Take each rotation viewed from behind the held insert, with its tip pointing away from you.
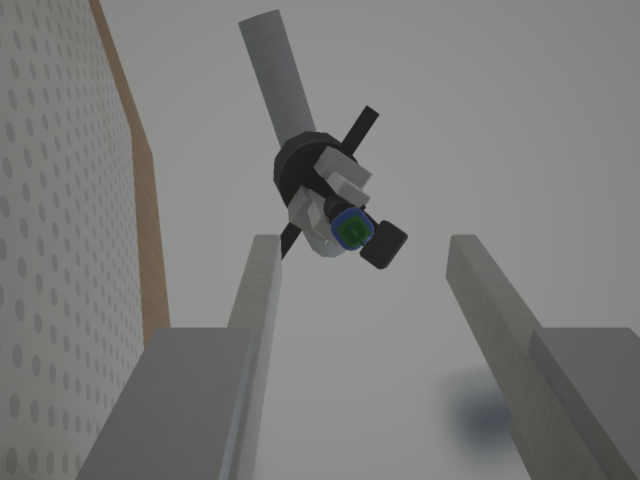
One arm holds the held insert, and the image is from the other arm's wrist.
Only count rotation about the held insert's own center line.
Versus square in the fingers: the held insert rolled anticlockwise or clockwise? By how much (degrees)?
18.7° anticlockwise
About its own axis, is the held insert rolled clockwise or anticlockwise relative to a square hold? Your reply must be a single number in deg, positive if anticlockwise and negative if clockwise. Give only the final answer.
18.7
